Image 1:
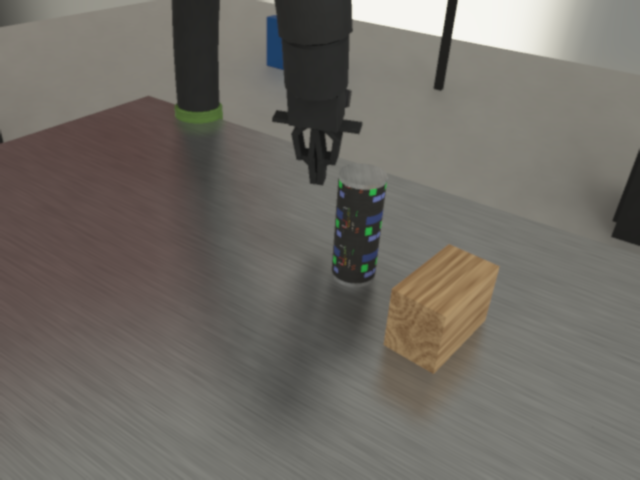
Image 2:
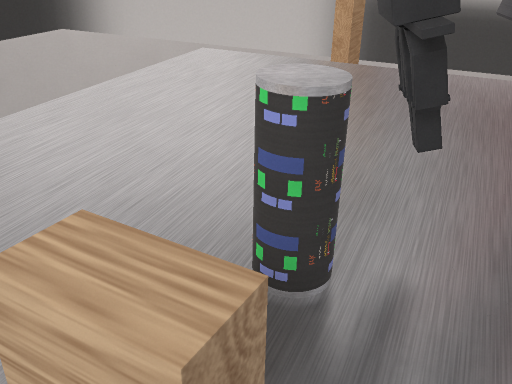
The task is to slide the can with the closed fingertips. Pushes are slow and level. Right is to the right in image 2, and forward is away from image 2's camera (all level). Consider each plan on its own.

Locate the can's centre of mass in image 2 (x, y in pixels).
(297, 183)

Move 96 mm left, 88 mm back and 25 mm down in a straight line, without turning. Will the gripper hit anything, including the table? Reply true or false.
true

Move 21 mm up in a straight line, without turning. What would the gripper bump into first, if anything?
Nothing
